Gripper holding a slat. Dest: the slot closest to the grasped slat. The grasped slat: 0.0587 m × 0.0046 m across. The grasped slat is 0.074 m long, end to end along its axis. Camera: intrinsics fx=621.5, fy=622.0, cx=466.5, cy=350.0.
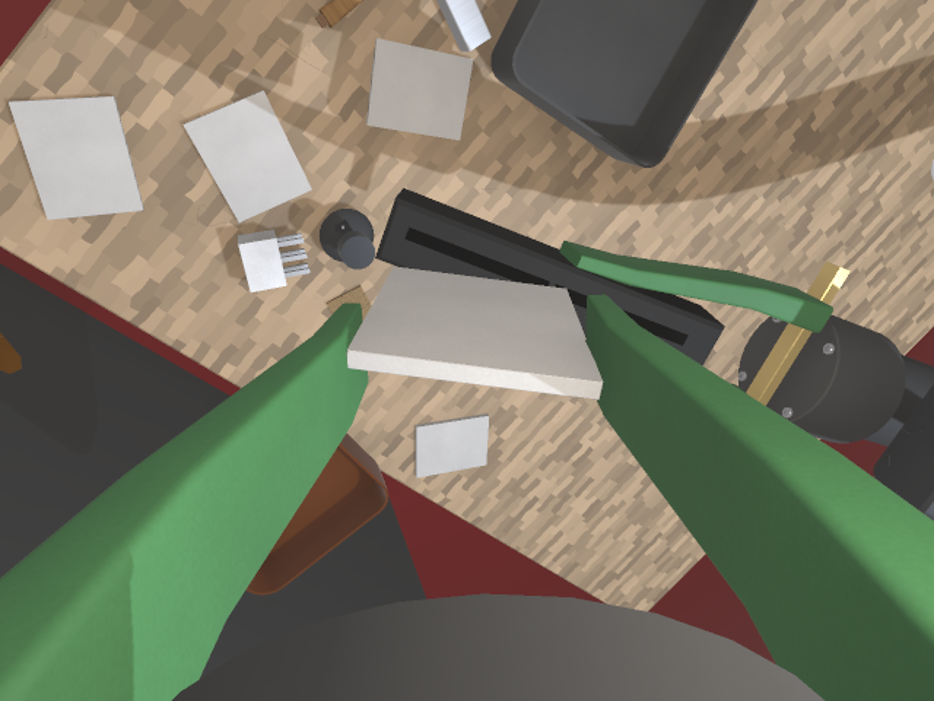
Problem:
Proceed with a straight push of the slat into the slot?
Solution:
Not yet. Turn the slat 14° clockwise, as seen from its rear end. Then push it straight in.
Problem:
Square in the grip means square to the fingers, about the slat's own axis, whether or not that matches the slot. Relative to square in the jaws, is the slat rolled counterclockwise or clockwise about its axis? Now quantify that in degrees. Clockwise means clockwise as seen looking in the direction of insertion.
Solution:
clockwise, 9°
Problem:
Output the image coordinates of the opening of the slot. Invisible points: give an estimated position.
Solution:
x=478, y=260
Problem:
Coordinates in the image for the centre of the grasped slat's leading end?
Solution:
x=479, y=283
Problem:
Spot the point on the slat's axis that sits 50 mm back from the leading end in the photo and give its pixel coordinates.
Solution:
x=476, y=337
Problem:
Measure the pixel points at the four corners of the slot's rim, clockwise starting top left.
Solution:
x=408, y=226, x=550, y=281, x=545, y=293, x=404, y=239
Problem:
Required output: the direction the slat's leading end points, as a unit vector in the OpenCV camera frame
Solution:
[0.03, -0.38, 0.92]
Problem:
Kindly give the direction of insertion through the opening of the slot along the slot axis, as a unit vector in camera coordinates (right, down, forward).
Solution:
[0.01, -0.36, 0.93]
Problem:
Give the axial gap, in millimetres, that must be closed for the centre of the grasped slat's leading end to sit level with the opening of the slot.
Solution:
Hard to tell from nearly end-on: roughly 26 to 51 mm. A look from the side would settle it.
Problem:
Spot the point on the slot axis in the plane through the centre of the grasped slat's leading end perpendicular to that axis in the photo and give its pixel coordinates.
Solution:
x=479, y=283
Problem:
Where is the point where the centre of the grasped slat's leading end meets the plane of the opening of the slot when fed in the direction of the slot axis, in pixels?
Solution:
x=478, y=260
